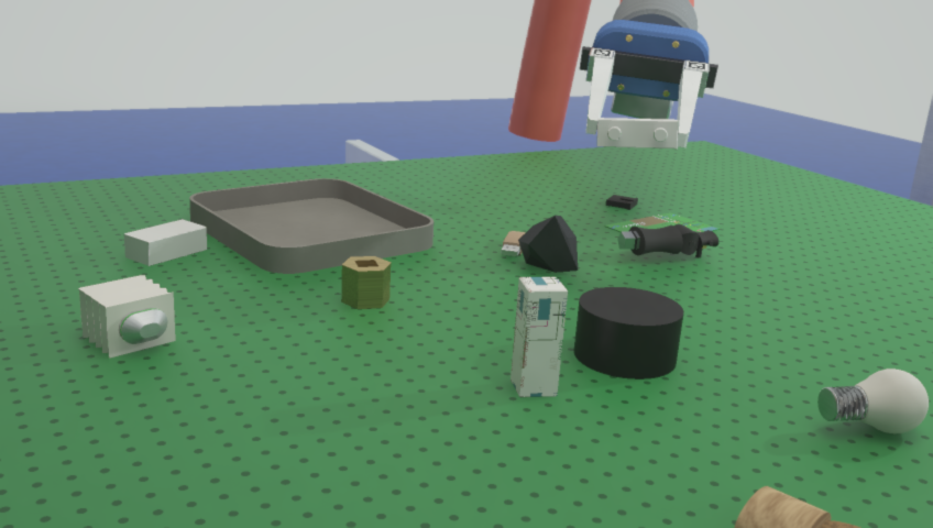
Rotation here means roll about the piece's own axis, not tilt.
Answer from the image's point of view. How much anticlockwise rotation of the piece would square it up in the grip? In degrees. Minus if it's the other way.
-7

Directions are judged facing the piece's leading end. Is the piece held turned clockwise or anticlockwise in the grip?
Anticlockwise

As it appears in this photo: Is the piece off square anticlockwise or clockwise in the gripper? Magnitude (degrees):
7° anticlockwise

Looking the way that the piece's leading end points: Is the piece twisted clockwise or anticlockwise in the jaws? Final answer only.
Clockwise
